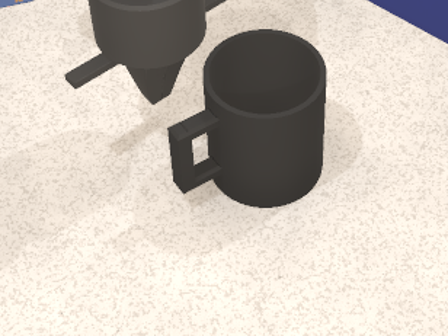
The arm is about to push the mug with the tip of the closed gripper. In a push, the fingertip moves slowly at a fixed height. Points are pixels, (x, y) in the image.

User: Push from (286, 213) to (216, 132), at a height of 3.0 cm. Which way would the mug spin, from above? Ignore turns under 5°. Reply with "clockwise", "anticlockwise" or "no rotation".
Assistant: clockwise
